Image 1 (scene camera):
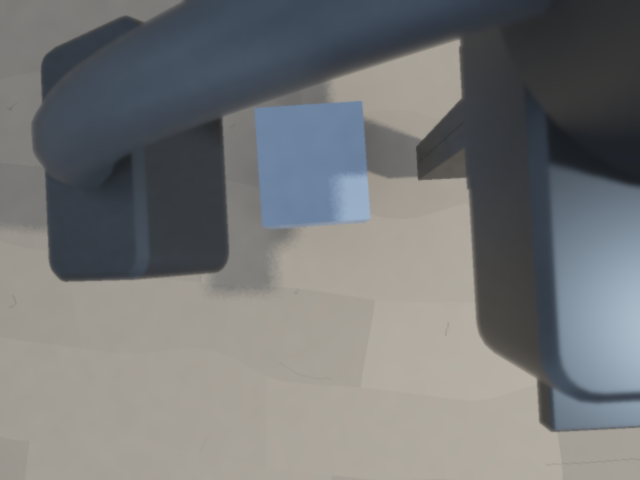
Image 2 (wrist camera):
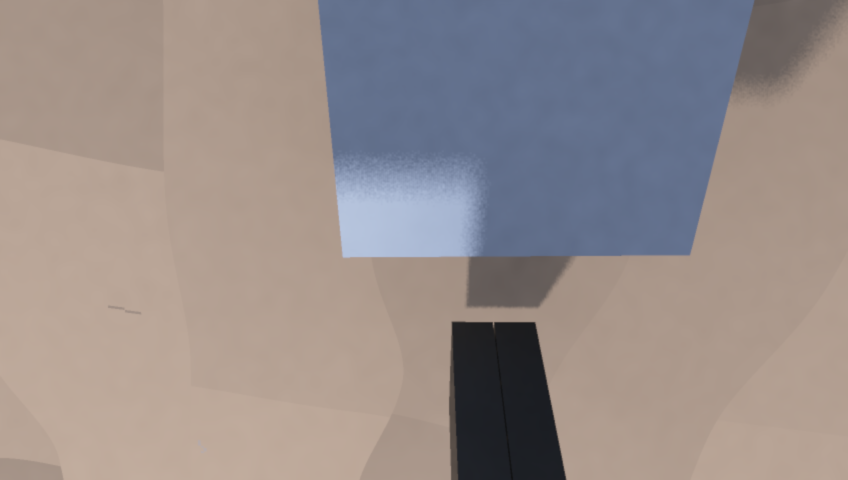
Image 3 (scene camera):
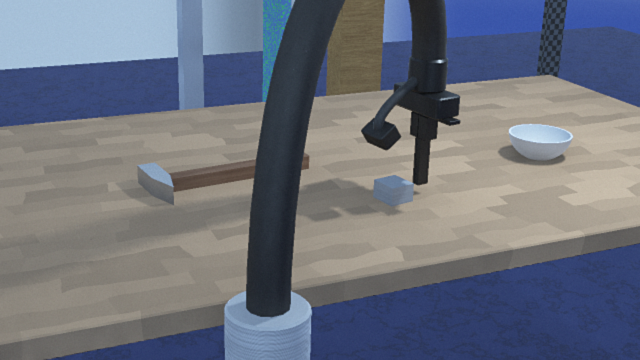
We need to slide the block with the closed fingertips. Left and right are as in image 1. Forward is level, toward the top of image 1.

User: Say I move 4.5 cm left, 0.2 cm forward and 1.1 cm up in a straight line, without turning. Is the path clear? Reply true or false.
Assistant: false
